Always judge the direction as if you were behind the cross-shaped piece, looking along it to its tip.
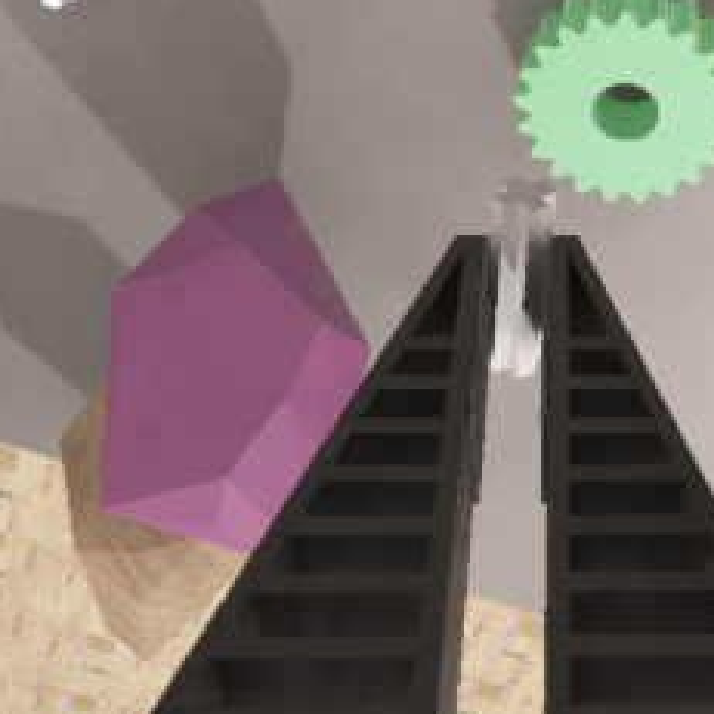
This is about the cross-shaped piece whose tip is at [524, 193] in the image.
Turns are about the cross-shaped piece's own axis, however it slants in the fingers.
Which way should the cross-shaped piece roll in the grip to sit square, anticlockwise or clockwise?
anticlockwise
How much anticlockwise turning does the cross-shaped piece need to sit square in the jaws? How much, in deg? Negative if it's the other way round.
31
